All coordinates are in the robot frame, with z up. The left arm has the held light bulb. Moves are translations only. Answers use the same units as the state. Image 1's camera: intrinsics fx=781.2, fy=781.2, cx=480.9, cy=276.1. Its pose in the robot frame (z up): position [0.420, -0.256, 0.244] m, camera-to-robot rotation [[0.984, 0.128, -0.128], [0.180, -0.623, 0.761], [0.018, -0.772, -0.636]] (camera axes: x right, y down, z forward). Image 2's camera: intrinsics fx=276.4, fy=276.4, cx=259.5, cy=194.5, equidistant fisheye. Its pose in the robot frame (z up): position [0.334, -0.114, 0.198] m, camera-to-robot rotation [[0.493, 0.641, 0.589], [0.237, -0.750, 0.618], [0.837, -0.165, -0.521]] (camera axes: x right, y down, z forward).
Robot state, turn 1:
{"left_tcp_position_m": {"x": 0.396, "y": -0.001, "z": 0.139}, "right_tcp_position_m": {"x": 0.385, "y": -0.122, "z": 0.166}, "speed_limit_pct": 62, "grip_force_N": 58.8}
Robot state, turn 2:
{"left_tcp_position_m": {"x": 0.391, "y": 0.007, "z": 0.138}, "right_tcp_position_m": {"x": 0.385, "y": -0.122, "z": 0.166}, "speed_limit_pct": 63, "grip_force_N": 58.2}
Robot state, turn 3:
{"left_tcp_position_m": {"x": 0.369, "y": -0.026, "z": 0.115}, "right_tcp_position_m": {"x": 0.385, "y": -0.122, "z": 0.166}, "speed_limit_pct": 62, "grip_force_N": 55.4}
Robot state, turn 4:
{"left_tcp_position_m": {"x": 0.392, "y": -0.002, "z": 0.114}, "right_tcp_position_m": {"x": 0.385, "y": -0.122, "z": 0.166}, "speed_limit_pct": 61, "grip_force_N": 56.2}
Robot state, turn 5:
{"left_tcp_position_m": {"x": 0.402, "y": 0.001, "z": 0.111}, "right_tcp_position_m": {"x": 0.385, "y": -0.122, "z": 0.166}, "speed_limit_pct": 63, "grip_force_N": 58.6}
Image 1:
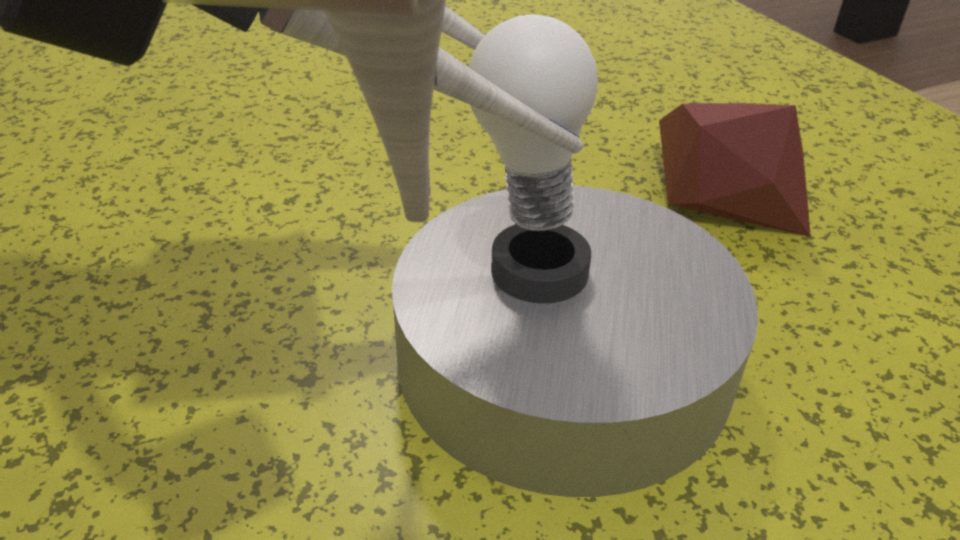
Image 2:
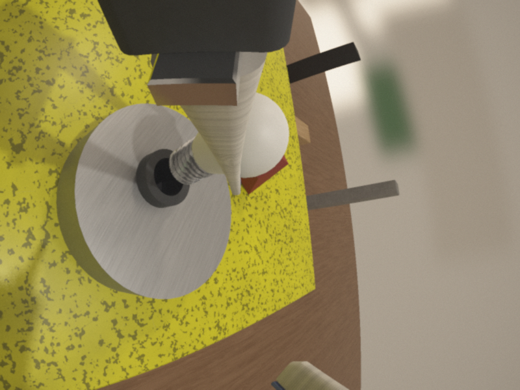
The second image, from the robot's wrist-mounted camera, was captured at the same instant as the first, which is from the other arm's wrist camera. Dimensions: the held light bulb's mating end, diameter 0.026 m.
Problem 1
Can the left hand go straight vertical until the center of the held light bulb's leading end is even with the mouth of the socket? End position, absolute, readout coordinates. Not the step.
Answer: {"x": 0.402, "y": 0.001, "z": 0.096}

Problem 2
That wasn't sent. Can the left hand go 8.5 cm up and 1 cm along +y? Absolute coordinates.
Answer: {"x": 0.402, "y": 0.011, "z": 0.196}
